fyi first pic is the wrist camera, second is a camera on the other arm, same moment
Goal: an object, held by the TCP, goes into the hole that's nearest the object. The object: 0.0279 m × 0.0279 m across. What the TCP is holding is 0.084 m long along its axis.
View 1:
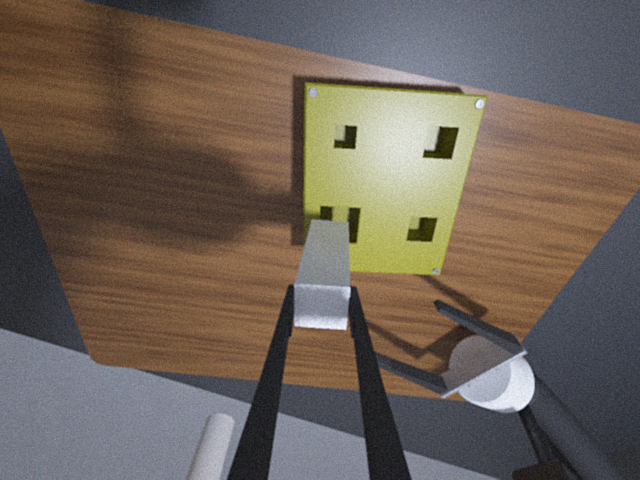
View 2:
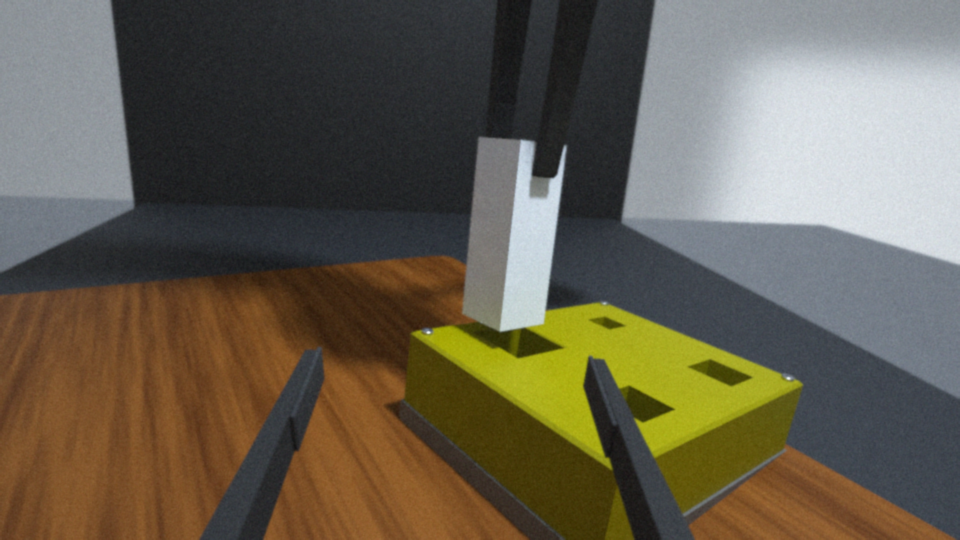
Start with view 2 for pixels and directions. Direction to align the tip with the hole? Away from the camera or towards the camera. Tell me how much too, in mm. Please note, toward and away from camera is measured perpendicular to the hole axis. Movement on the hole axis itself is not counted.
towards, 0.8 mm
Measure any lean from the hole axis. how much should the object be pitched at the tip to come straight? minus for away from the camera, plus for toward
-2.0°
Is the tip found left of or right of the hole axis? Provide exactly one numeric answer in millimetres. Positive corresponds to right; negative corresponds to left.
-9.8
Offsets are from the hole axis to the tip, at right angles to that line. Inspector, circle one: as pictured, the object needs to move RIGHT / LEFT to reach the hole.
Right
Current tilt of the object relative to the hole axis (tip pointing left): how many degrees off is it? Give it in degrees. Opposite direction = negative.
-2.0
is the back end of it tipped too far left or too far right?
left
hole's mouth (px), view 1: [339, 225]
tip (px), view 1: [329, 237]
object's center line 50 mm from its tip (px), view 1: [325, 272]
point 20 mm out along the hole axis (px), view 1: [339, 236]
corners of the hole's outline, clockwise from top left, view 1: [320, 206], [360, 208], [356, 243], [318, 242]
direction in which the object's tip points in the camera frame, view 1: [0.03, -0.45, 0.89]
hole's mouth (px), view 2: [520, 339]
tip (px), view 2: [502, 318]
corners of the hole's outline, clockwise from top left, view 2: [474, 332], [521, 324], [565, 347], [518, 357]
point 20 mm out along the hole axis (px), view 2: [526, 300]
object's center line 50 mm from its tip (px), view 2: [514, 215]
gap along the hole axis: 9.0 mm
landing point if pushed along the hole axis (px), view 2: [500, 335]
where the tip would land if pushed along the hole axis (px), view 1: [329, 232]
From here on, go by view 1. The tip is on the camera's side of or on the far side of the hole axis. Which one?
far side
